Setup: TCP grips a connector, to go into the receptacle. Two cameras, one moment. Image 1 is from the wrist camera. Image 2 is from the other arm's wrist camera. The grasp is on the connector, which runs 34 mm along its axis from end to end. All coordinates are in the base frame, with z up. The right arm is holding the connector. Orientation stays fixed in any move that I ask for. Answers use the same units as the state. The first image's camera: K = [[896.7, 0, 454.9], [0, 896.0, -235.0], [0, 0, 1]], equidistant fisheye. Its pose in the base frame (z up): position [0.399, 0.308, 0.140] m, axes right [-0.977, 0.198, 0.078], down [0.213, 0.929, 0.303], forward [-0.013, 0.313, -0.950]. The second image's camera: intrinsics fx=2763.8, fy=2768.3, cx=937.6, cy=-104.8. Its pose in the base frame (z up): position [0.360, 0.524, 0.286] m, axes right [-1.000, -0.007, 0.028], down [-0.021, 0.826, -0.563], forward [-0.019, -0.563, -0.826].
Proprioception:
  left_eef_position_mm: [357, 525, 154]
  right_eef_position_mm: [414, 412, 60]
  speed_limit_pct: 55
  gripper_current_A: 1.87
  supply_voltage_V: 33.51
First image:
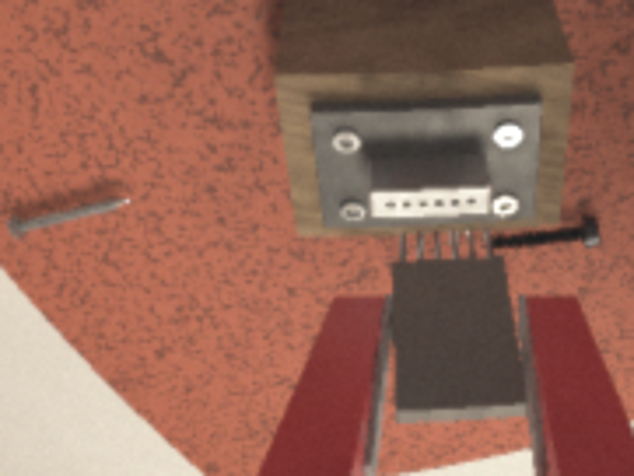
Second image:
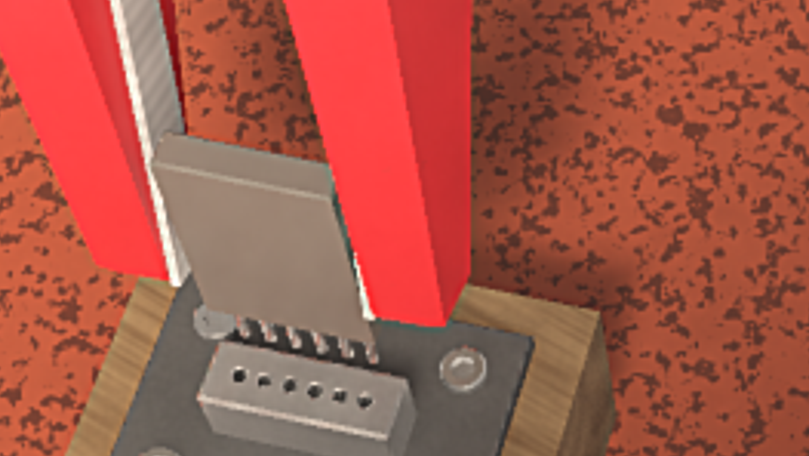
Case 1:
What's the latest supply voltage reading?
33.51 V
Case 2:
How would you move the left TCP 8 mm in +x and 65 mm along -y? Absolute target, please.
[365, 460, 154]
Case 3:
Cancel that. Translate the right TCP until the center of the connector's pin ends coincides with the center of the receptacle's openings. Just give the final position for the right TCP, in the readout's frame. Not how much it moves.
[416, 413, 52]
